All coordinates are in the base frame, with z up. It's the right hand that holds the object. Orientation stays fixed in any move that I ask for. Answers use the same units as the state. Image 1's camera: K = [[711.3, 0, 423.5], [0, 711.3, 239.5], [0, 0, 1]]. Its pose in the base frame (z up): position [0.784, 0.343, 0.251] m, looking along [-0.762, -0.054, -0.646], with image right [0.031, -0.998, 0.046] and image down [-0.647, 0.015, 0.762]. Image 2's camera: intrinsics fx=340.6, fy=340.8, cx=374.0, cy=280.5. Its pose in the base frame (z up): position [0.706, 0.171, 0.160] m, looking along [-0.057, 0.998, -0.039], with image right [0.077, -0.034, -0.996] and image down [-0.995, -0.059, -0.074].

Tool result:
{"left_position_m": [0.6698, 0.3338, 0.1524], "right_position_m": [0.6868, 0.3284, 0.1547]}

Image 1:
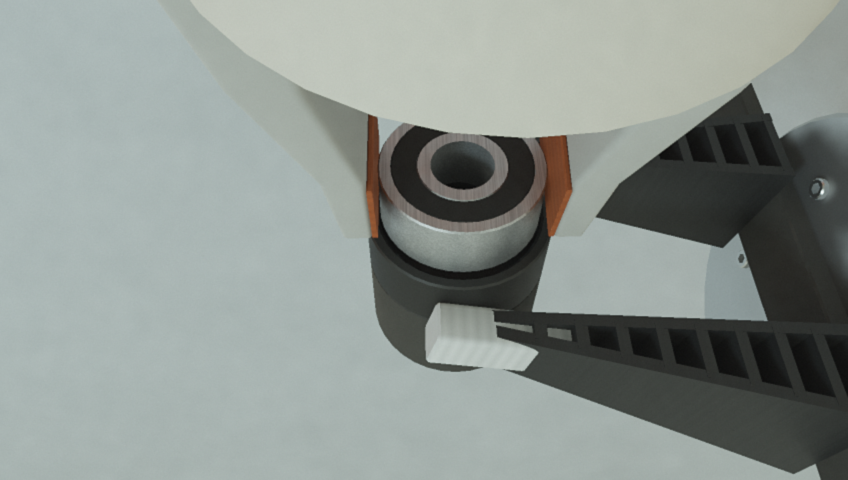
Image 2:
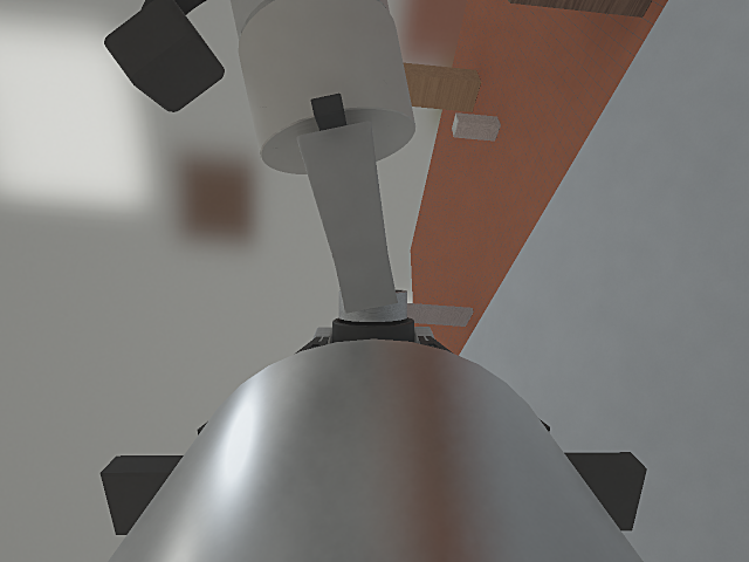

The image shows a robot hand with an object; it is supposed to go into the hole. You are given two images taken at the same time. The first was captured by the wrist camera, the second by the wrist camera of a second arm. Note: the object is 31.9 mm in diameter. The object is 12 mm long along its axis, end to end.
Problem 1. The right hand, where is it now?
[0.6868, 0.3284, 0.1547]
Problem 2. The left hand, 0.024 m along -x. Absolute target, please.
[0.6458, 0.3338, 0.1524]
